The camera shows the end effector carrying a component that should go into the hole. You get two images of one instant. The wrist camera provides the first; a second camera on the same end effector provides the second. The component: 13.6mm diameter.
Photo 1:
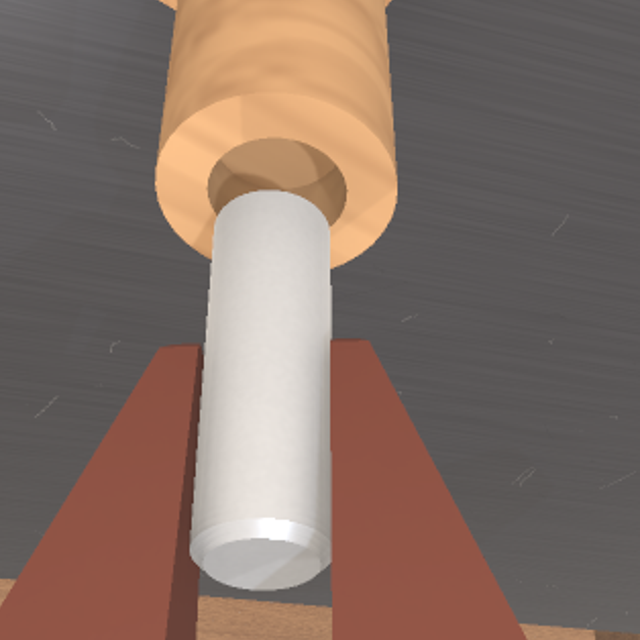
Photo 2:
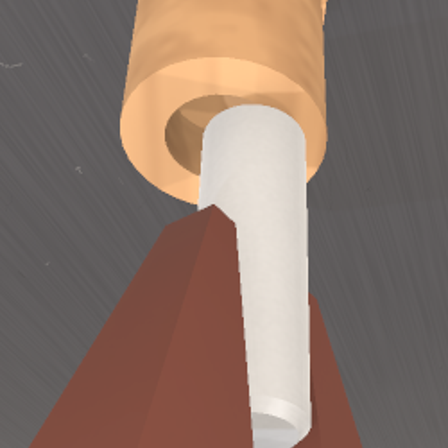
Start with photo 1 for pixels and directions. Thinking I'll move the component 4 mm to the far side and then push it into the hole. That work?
Not yet. That move goes the wrong way. Move the component 4 mm to the near side. Then slide it straight in.
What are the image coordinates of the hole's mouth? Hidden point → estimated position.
[277, 193]
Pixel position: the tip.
[272, 226]
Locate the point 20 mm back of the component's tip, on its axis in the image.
[268, 359]
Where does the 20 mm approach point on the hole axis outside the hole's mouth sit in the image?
[273, 328]
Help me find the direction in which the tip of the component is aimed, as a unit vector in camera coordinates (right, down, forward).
[-0.03, -0.84, 0.55]
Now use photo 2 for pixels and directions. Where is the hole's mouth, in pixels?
[224, 140]
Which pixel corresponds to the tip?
[254, 136]
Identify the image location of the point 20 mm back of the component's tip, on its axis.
[251, 254]
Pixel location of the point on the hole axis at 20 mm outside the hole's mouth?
[218, 257]
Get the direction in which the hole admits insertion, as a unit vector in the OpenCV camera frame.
[-0.03, -0.84, 0.55]
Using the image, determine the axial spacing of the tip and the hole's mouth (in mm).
1
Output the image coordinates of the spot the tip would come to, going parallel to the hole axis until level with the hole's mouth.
[254, 132]
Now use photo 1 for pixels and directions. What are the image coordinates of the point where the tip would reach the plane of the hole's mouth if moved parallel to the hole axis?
[272, 221]
